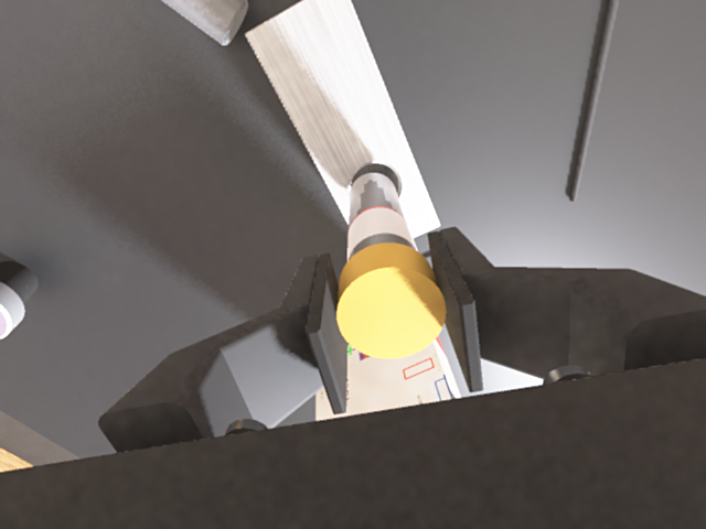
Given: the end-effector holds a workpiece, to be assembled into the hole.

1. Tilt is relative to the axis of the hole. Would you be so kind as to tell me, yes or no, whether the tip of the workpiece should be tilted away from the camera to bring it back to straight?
No

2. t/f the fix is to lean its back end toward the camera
false

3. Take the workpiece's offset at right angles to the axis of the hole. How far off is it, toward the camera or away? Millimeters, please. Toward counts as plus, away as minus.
-0.8 mm

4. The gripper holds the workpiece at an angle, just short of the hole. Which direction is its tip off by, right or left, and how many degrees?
Right, 2 degrees

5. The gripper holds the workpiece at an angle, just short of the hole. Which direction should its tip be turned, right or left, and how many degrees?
Left, 2 degrees

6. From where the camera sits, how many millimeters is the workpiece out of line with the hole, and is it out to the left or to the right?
1.8 mm, to the left
